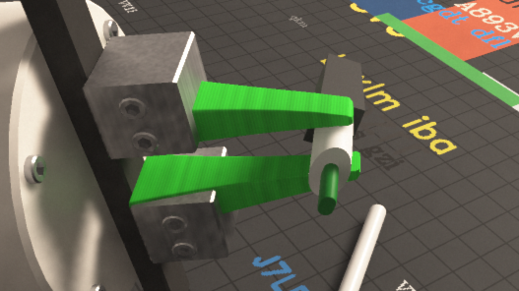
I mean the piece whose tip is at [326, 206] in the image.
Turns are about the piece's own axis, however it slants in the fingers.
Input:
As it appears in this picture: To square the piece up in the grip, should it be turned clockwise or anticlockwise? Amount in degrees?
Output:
25° anticlockwise
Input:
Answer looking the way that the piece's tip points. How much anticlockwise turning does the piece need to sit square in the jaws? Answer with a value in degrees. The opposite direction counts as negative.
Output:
-25
